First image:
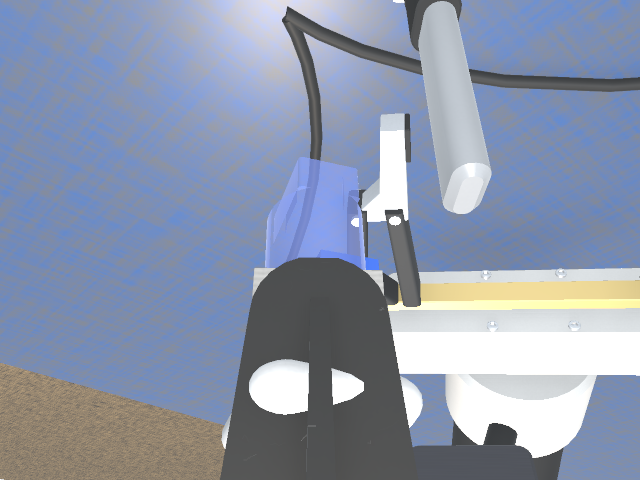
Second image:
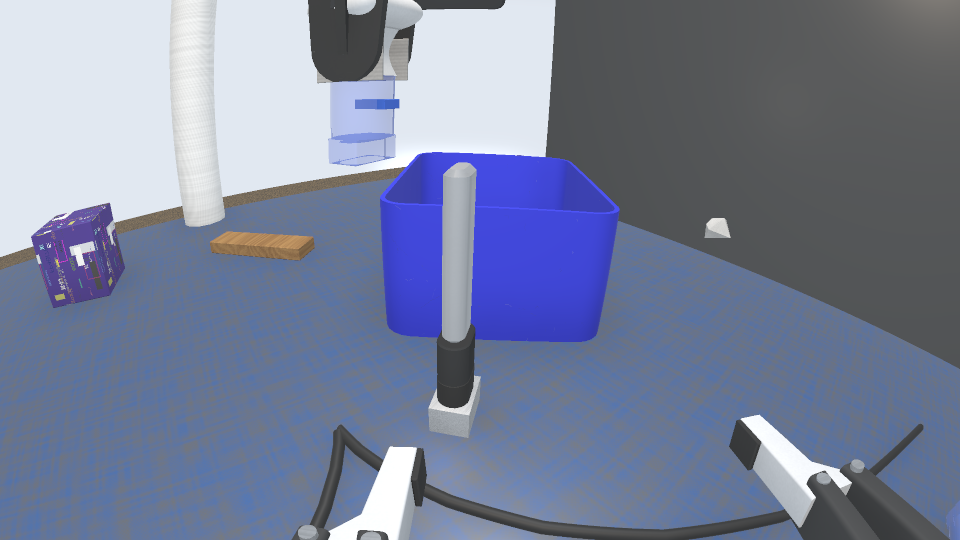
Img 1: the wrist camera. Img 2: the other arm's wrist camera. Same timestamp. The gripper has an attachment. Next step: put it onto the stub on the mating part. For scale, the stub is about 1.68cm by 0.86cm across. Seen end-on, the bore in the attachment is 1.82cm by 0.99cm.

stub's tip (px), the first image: (467, 196)
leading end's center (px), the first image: (313, 193)
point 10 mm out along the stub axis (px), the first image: (474, 233)
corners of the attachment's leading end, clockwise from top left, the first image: (299, 155), (358, 167), (326, 227), (273, 217)
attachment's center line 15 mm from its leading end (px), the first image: (314, 250)
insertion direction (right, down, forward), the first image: [0.00, -0.81, 0.58]
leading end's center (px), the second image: (362, 160)
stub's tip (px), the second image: (460, 165)
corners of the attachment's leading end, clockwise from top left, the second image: (327, 163), (368, 154), (396, 157), (356, 166)
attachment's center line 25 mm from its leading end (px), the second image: (363, 85)
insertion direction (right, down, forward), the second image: [-0.04, 0.91, 0.42]
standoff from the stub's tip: 0.04 cm
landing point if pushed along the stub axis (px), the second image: (363, 161)
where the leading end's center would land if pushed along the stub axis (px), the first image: (314, 192)
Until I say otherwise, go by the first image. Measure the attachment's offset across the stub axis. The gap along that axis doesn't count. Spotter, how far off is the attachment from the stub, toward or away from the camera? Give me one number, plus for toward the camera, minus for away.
+6.3 mm
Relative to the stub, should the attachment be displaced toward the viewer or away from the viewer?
Away from the viewer
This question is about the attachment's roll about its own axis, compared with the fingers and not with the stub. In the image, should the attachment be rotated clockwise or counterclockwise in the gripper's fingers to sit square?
counterclockwise
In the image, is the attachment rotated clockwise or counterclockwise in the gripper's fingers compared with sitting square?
clockwise
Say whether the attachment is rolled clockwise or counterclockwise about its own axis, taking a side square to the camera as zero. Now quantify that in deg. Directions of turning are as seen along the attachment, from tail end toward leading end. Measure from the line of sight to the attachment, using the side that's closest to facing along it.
clockwise, 18°
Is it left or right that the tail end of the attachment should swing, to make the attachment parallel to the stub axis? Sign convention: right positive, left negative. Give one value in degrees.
-1
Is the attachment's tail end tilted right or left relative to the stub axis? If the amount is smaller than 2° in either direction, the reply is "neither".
neither
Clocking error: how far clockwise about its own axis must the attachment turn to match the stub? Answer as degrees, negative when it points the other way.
-15
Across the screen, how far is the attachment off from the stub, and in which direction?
32.9 mm to the left
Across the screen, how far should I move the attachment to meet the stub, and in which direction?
32.9 mm to the right
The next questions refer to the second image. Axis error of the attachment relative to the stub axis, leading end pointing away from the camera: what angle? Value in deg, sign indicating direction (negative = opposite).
-1
